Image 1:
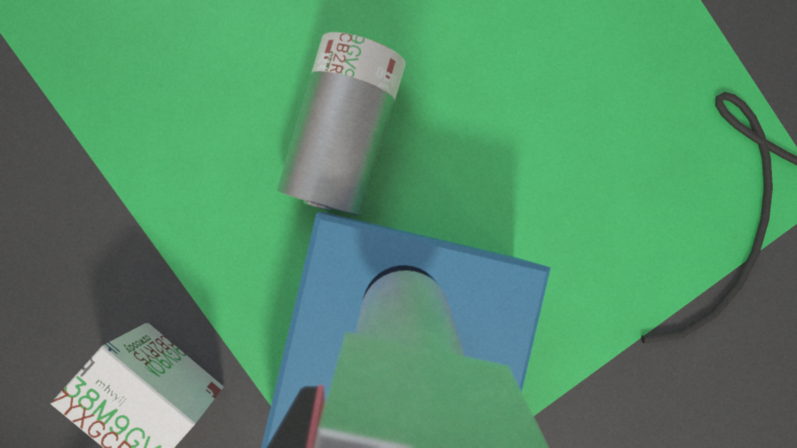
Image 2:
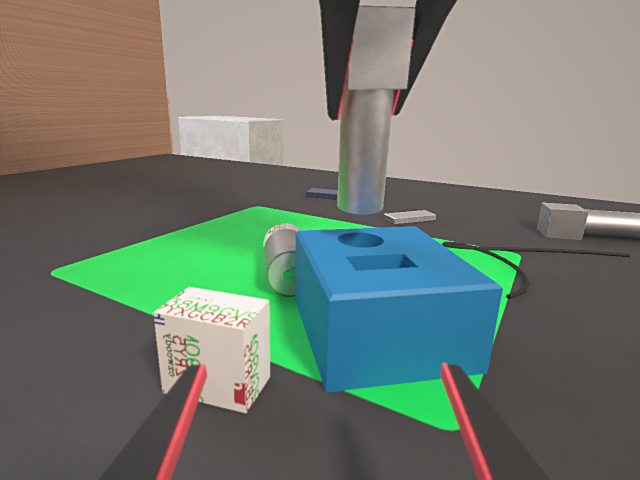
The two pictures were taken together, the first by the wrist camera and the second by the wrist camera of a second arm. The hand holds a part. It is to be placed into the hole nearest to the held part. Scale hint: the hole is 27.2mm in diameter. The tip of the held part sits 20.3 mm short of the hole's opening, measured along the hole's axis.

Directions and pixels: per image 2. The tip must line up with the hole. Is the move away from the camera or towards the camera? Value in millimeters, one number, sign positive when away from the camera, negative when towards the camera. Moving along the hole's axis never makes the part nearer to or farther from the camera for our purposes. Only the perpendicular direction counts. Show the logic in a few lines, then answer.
Tip at (360, 205), hole at (360, 239)
Gap along the axis ≈ 20.3 mm
Pushed straight in, it lands at (358, 239)
Its miss has a component of 0.2 px away from the camera
Scale that way ≈ 0.54 px/mm
Offset = 0.2 / 0.54 = 0.4 mm
So: -0.4
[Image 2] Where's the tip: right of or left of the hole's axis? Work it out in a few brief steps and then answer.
Tip at (360, 205), hole at (360, 239)
Gap along the axis ≈ 20.3 mm
Pushed straight in, it lands at (358, 239)
Its miss has a component of 2.6 px left
Scale that way ≈ 1.72 px/mm
Offset = 2.6 / 1.72 = 1.5 mm
So: left
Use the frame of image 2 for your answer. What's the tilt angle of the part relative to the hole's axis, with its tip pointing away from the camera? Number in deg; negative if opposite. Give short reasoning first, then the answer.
If it were straight, the part would be seen about 76° from end-on
It's seen about 68° from end-on
Its rear end leans 76 - 68 = 8° towards the camera, so its tip points away from the camera
So: 8
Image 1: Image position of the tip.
(405, 314)
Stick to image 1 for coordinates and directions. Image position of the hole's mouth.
(403, 306)
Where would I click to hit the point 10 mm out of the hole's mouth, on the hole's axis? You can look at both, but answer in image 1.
(406, 311)
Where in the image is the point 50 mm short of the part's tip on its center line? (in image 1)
(408, 389)
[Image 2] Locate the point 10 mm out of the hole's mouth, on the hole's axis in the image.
(361, 223)
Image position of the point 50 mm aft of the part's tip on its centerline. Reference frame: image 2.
(365, 115)
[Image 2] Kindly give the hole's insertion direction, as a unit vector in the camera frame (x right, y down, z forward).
[-0.03, 0.95, 0.32]
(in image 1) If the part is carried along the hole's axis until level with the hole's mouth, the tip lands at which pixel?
(400, 303)
